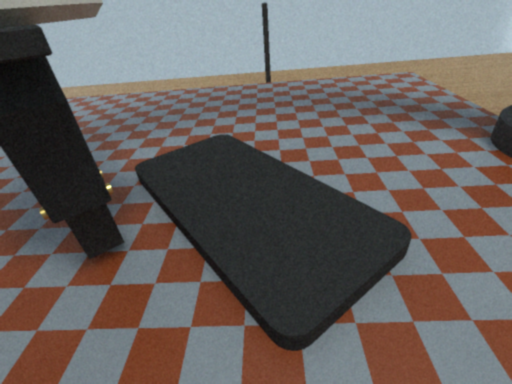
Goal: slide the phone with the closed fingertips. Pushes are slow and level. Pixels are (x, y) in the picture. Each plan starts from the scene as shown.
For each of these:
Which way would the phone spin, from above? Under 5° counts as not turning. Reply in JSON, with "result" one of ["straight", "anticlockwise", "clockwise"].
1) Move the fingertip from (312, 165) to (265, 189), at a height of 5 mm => {"result": "straight"}
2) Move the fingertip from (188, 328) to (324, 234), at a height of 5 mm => {"result": "anticlockwise"}
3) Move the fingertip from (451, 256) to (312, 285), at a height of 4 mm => {"result": "clockwise"}
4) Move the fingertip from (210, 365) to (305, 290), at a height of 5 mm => {"result": "anticlockwise"}
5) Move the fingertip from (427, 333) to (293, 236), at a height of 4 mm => {"result": "straight"}
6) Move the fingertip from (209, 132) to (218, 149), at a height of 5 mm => {"result": "straight"}
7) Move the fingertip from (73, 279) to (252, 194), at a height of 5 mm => {"result": "straight"}
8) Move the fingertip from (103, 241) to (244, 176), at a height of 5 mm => {"result": "clockwise"}
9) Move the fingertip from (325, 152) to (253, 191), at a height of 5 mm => {"result": "straight"}
